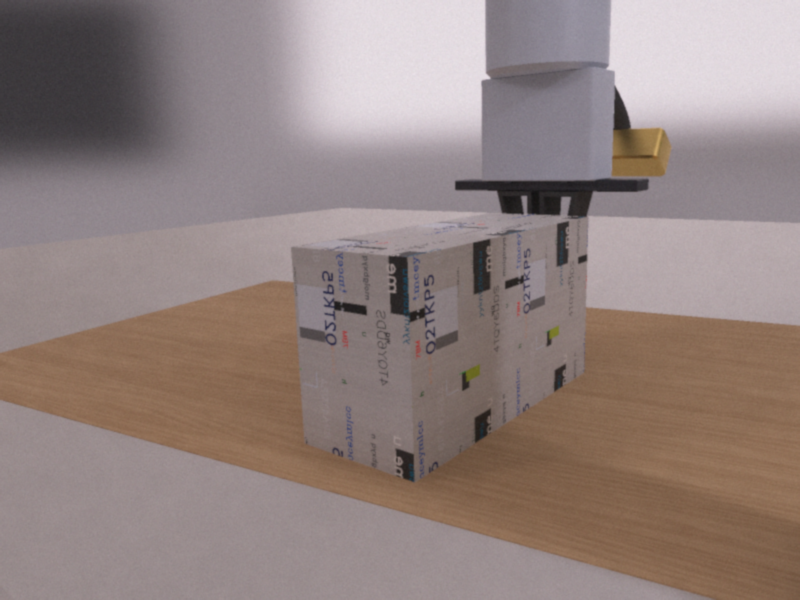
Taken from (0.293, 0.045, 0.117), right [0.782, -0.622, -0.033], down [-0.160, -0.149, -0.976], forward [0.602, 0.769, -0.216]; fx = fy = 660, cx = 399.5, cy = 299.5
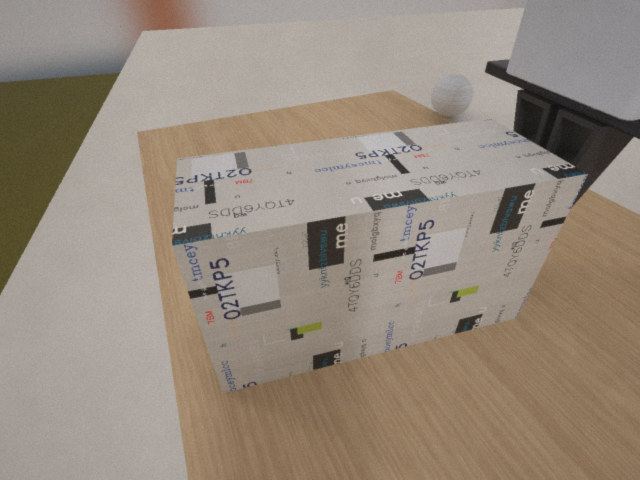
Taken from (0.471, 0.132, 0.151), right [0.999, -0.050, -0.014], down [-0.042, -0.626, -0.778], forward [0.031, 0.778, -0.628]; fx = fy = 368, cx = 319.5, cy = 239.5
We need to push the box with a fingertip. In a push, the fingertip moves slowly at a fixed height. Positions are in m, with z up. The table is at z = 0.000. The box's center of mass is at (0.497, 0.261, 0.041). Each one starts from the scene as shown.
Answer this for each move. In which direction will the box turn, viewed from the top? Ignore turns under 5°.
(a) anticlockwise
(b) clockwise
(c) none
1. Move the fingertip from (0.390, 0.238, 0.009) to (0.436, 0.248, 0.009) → c
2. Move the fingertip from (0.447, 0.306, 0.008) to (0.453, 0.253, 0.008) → a
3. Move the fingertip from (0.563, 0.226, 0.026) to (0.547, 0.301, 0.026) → a
